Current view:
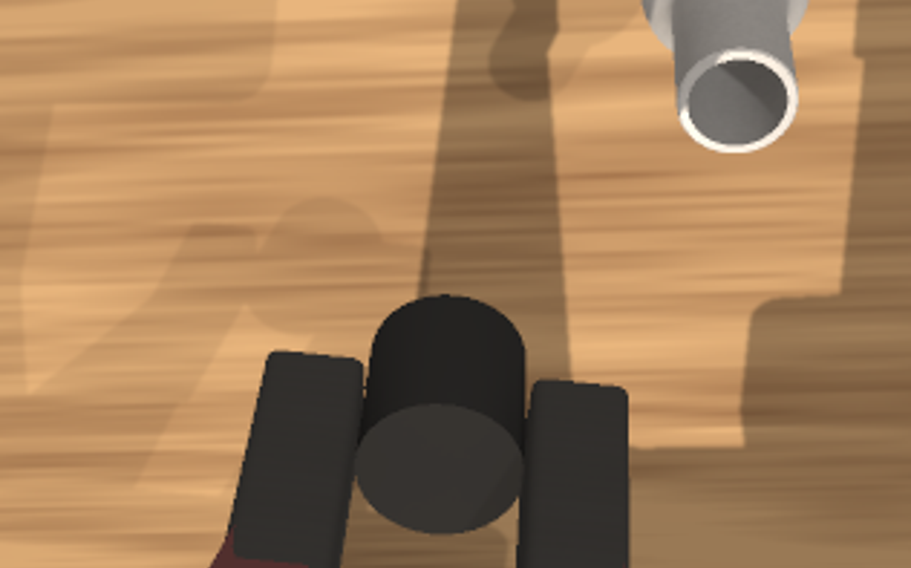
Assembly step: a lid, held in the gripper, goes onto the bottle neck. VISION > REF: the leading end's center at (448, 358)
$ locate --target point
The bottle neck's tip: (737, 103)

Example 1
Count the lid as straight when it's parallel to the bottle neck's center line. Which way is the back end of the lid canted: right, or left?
It's canted right.
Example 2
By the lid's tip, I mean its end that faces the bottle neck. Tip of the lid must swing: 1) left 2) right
2
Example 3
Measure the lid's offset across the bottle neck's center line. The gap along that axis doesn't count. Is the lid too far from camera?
Yes
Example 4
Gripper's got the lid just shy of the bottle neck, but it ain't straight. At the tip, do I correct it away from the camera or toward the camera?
Toward
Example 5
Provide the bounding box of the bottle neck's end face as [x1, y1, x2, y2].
[676, 49, 799, 154]
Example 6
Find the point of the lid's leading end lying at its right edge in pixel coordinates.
(526, 357)
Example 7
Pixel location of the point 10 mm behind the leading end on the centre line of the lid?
(444, 412)
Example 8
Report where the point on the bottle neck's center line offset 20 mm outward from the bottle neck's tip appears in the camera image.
(750, 218)
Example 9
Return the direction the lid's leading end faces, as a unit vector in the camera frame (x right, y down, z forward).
[-0.01, -0.62, 0.79]
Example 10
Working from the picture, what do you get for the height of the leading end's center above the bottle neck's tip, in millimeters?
7.0 mm
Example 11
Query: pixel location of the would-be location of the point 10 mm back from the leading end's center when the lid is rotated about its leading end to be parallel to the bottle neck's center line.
(442, 418)
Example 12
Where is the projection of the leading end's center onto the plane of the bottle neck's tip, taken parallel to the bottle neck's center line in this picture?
(453, 318)
